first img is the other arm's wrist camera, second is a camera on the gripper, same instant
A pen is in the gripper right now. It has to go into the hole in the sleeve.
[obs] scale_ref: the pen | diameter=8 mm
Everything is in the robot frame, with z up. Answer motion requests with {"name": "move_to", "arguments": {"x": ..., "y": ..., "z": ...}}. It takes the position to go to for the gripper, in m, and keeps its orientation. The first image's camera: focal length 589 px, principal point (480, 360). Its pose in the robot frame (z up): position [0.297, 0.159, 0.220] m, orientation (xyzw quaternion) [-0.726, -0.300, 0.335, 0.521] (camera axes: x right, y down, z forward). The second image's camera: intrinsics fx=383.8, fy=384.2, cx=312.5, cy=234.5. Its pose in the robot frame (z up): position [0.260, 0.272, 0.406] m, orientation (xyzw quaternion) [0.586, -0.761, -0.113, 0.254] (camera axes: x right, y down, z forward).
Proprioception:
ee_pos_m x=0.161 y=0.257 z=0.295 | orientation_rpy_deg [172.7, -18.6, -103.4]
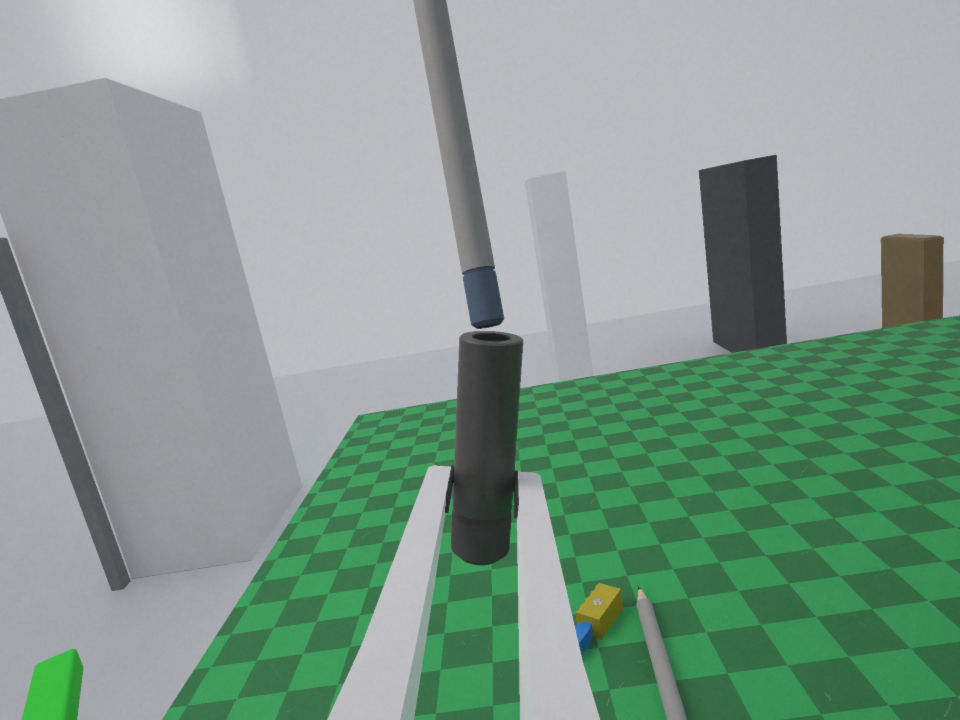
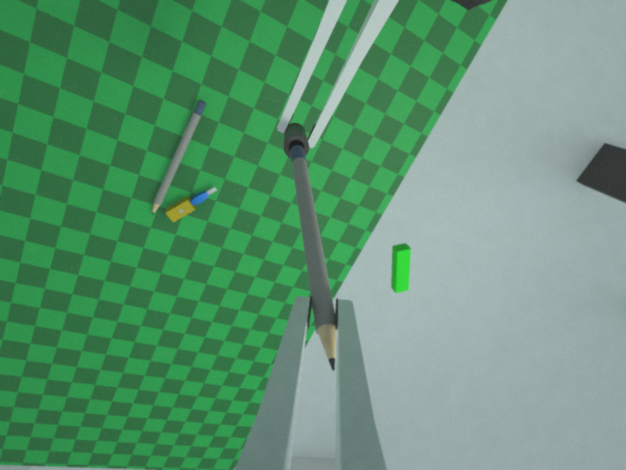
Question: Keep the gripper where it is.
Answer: {"name": "move_to", "arguments": {"x": 0.161, "y": 0.257, "z": 0.295}}
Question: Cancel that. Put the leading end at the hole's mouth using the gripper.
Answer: {"name": "move_to", "arguments": {"x": 0.162, "y": 0.257, "z": 0.293}}
